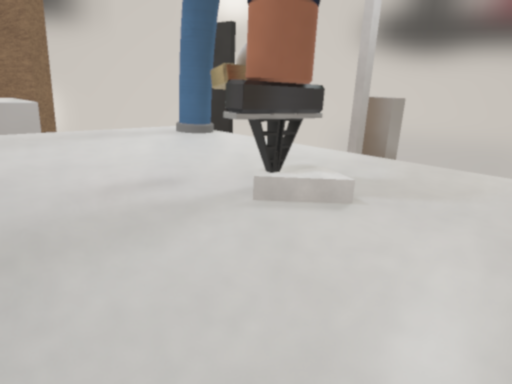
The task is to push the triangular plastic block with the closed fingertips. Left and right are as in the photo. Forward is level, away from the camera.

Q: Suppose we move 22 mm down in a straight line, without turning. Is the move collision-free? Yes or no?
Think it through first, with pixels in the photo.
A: Path of the gripper's tip: (273, 171) to (271, 189)
Height above the table: 14 mm to -8 mm
After 15 mm, a finger hits the table at (271, 182).
Answer: No
